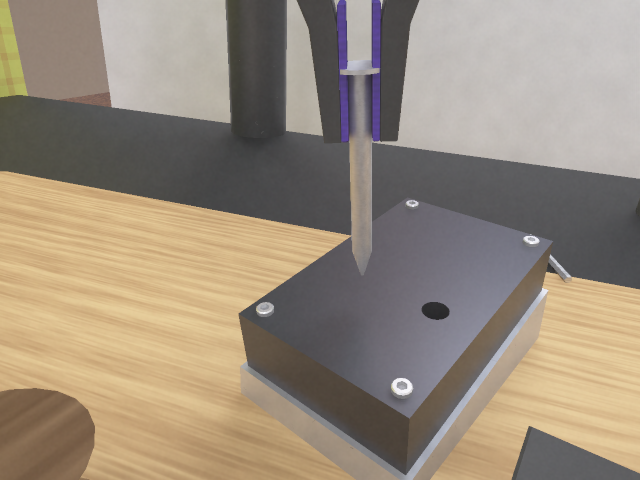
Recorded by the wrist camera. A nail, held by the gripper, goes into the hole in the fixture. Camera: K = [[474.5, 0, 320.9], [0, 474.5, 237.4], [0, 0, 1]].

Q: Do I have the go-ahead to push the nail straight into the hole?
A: No. Move the nail 20.6 mm to the right and 2.4 mm nearer to the camera. Then slide it straight in.
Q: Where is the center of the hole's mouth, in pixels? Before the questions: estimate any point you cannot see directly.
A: (435, 310)
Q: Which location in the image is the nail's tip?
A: (362, 274)
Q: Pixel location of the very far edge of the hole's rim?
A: (435, 301)
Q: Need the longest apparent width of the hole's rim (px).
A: 28 px
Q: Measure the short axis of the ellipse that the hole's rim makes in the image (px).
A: 18 px
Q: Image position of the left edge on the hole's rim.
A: (421, 309)
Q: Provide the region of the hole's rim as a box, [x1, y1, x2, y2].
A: [421, 301, 449, 319]
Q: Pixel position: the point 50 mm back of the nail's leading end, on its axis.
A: (359, 93)
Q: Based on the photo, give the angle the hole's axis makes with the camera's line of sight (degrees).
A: 50 degrees
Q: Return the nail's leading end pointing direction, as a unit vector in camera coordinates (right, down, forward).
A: [0.05, 0.87, 0.50]
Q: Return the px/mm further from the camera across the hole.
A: 2.3
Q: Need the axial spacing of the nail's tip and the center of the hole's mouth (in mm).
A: 9.2 mm
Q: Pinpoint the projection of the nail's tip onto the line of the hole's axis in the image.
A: (438, 284)
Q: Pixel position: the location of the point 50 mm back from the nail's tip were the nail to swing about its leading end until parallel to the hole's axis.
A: (360, 94)
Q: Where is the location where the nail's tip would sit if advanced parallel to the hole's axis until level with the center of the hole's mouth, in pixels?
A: (362, 300)
